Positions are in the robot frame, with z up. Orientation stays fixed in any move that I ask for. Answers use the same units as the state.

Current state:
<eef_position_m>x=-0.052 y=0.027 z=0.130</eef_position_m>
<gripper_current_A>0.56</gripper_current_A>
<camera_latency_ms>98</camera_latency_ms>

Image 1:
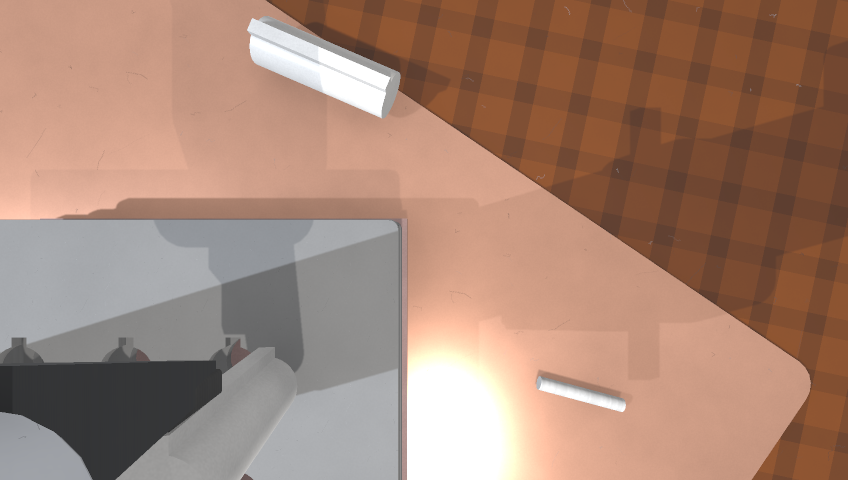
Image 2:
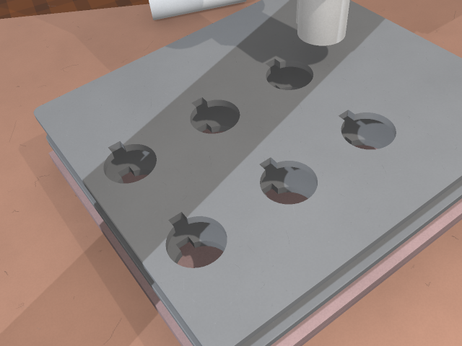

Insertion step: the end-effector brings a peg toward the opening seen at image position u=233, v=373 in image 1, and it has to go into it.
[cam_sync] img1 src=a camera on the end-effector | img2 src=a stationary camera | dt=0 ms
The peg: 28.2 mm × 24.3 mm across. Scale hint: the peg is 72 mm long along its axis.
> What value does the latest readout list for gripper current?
0.56 A

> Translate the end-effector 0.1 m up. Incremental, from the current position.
x=0.000 y=0.000 z=0.100
